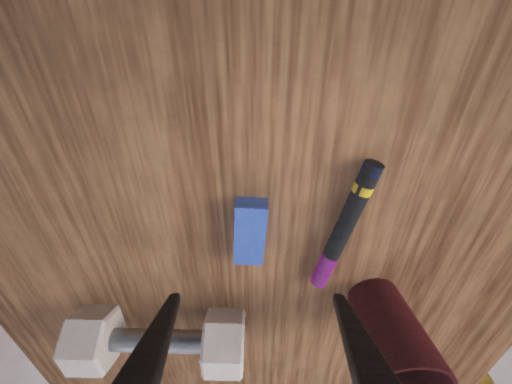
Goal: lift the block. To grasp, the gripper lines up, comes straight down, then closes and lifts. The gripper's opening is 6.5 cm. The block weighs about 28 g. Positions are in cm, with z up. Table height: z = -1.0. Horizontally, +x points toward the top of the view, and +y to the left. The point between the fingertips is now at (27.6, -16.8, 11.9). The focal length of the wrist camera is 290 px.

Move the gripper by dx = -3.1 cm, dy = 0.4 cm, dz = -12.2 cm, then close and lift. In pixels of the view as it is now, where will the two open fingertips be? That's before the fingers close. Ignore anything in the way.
(213, 195) and (291, 195)

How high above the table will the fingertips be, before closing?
0.7 cm

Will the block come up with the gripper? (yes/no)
no
